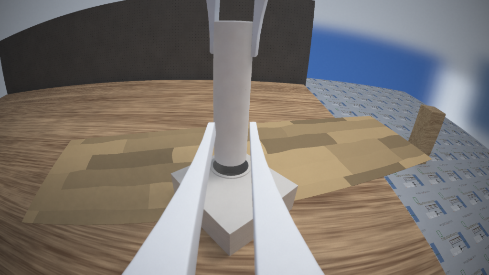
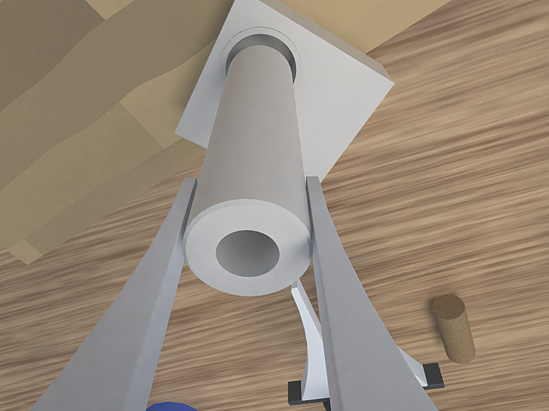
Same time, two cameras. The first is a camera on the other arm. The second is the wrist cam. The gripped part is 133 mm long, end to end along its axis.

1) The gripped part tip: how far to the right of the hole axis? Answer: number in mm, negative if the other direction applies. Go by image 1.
-0.5
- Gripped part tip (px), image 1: (230, 156)
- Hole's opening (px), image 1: (230, 164)
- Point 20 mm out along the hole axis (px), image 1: (231, 148)
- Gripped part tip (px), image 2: (259, 78)
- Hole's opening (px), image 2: (260, 71)
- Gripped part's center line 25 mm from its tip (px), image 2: (258, 96)
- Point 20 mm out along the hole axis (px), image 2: (260, 84)
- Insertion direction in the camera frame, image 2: [-0.01, -0.59, 0.81]
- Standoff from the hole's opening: 10.3 mm
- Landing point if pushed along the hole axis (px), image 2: (260, 72)
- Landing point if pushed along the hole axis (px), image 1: (230, 164)

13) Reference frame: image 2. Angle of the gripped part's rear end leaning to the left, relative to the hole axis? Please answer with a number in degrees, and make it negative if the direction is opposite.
0

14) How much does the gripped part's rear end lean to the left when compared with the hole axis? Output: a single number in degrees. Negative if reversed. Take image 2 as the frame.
0
